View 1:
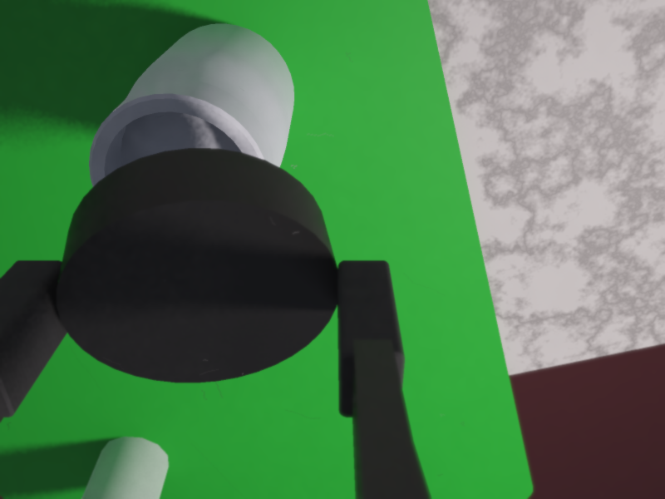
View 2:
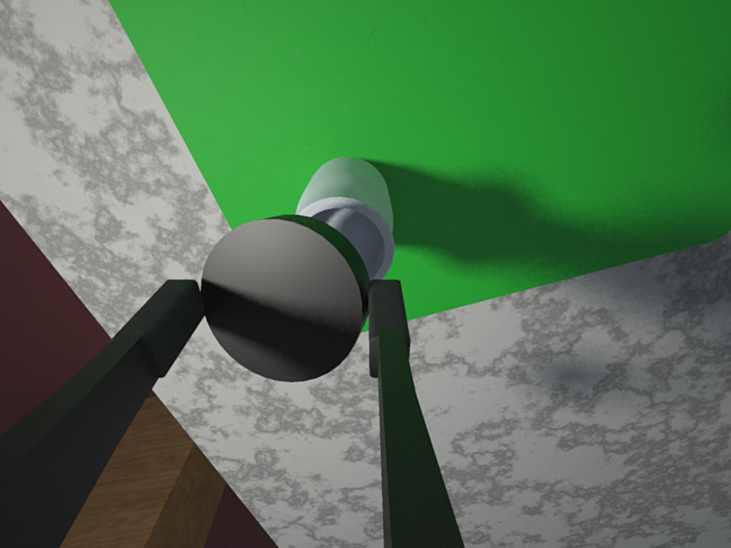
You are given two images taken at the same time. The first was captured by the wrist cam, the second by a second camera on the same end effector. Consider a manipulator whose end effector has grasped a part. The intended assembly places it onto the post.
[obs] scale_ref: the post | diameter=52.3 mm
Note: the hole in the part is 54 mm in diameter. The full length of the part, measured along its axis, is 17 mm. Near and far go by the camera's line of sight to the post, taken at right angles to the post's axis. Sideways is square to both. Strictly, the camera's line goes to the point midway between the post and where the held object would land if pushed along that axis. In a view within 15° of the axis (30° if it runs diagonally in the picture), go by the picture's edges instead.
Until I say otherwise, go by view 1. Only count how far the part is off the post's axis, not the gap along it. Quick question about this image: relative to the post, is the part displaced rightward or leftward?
It's displaced rightward.
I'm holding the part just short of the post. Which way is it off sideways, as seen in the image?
Right.
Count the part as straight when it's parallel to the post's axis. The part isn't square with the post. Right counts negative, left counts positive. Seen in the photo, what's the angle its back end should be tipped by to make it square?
16°
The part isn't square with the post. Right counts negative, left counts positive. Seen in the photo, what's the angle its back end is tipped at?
-16°
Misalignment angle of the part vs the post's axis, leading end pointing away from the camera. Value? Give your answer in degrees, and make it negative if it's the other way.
-6
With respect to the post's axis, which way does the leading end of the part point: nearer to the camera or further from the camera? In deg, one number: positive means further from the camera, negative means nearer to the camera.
-6
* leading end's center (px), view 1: [204, 251]
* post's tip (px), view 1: [179, 183]
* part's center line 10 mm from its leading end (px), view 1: [205, 283]
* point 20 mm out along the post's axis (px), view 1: [161, 216]
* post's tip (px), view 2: [340, 251]
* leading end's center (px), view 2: [296, 290]
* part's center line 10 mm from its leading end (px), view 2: [286, 299]
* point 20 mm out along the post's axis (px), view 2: [337, 270]
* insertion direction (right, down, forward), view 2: [0.00, -0.47, 0.88]
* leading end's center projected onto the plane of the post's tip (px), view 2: [310, 250]
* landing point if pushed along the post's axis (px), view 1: [229, 184]
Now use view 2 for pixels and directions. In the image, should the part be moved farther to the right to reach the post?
Yes
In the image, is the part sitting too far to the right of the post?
No
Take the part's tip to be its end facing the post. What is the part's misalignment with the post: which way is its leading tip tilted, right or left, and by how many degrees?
Right, 14 degrees
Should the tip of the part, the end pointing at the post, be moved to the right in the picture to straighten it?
No
